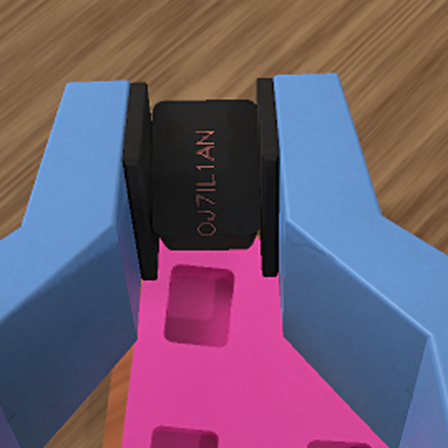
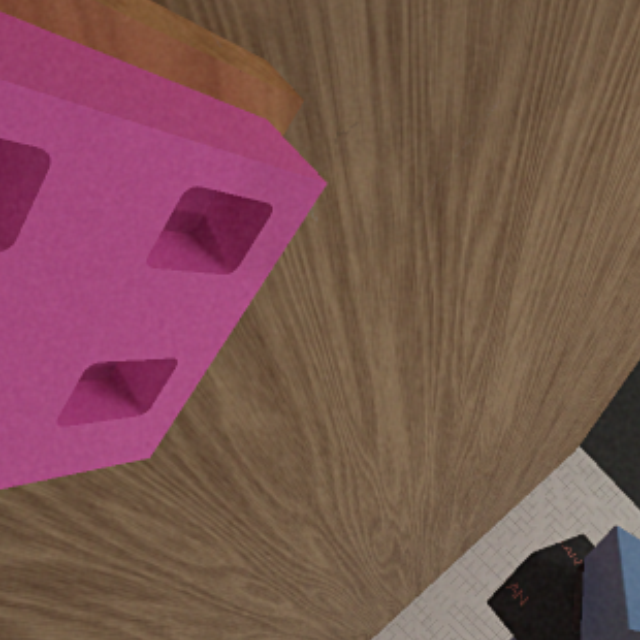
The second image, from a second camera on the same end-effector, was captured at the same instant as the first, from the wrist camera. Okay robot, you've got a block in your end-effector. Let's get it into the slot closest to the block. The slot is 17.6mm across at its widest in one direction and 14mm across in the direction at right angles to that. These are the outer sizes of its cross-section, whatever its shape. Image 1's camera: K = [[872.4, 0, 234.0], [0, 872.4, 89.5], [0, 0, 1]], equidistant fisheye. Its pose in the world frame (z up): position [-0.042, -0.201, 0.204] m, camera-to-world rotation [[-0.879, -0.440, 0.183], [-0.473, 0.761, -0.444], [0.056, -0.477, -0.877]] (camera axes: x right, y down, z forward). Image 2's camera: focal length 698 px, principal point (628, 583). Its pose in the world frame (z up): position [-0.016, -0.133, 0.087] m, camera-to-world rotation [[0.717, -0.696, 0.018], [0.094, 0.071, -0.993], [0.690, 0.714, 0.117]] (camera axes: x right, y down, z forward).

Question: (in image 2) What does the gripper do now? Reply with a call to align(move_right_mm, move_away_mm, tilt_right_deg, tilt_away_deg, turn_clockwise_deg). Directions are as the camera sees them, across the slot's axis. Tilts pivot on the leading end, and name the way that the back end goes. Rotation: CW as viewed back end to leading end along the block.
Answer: align(0.4, 0.7, 5, 12, 7)
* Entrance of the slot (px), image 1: (199, 305)
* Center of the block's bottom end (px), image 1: (208, 193)
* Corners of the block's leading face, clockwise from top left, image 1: (163, 137), (251, 136), (254, 249), (163, 251)
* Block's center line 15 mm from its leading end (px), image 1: (206, 175)
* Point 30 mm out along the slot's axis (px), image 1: (202, 264)
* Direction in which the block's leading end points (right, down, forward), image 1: [-0.02, 0.26, 0.96]
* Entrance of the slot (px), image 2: (213, 234)
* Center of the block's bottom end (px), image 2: (536, 567)
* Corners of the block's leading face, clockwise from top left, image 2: (531, 552), (587, 532), (541, 579), (482, 604)
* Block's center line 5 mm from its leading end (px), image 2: (557, 591)
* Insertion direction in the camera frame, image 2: [-0.69, -0.71, -0.12]
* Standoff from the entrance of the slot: 6.74 cm
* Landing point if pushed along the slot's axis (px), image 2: (208, 233)
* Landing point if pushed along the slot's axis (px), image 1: (199, 309)
